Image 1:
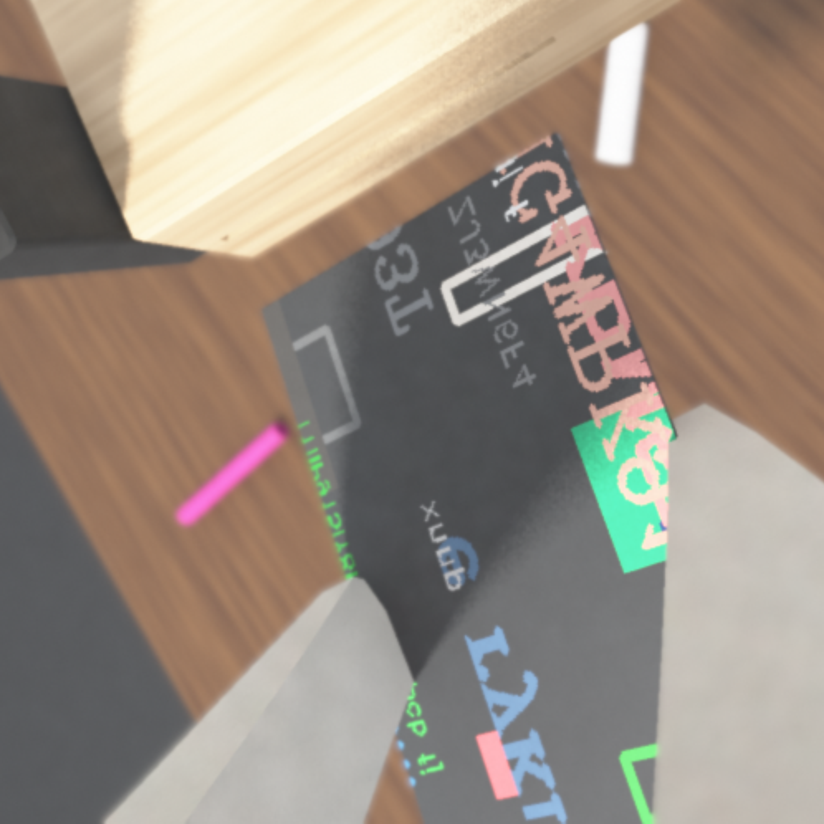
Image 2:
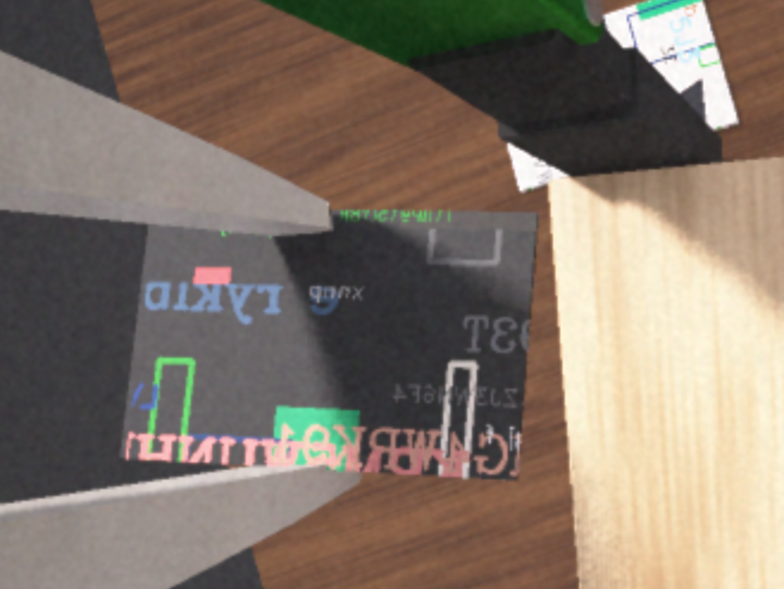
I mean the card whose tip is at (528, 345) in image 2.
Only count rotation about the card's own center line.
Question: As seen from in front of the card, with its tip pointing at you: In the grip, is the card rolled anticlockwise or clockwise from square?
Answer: Clockwise
